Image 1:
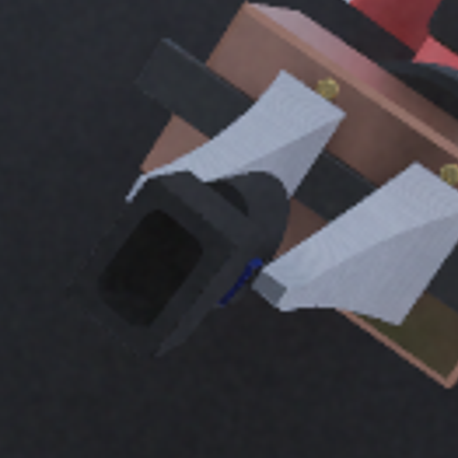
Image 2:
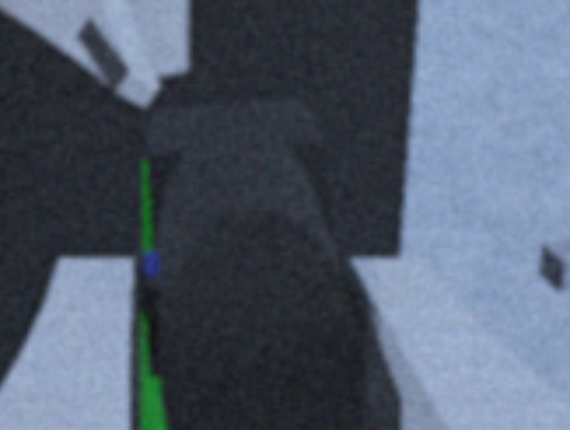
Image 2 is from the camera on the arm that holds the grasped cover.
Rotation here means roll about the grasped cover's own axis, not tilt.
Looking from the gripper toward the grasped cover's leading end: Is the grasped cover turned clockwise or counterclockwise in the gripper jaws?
Counterclockwise
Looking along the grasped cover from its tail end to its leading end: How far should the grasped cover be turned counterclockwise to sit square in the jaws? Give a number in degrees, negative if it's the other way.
-4
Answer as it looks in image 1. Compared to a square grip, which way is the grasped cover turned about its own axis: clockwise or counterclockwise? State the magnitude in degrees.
Clockwise, 4 degrees
